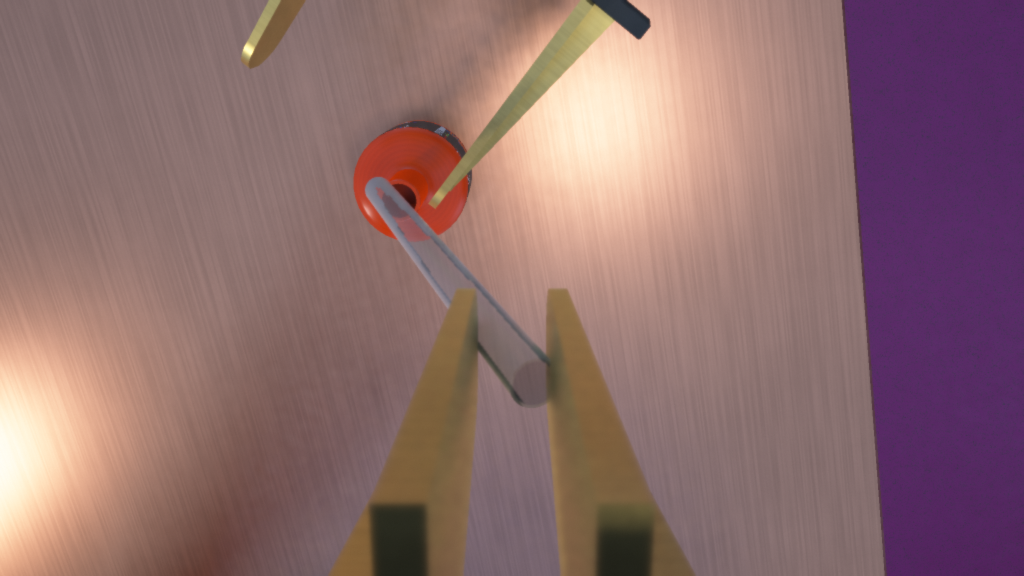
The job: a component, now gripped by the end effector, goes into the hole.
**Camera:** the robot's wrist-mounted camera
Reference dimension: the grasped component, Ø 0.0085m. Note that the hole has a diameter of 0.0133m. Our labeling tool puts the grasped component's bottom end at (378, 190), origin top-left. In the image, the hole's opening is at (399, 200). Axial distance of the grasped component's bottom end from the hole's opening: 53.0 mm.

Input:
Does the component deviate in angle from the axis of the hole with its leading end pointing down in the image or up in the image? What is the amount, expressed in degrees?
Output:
3° up
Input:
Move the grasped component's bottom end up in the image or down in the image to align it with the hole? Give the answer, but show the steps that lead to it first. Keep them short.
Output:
Leading end at (378, 190), hole at (399, 200)
Gap along the axis ≈ 53.0 mm
Pushed straight in, it lands at (399, 168)
Its miss has a component of 32.8 px up in the image
Scale that way ≈ 2.59 px/mm
Offset = 32.8 / 2.59 = 12.7 mm
Answer: Down
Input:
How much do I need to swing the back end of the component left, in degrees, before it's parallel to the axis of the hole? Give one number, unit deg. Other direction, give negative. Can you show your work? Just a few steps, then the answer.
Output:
Leading end at (378, 190)
50 mm back along its center line: (408, 227)
If it were straight, that would be at (349, 220)
The difference has a component of 57.9 px right
At about 3.77 px/mm, that's 57.9 / 3.77 = 15.4 mm
Its back end leans asin(15.4 / 50) = 18° that way, so its leading end points left
Answer: +18
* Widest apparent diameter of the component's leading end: 27 px
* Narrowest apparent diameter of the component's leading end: 26 px
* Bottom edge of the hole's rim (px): (399, 217)
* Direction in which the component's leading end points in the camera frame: [-0.31, -0.31, 0.90]
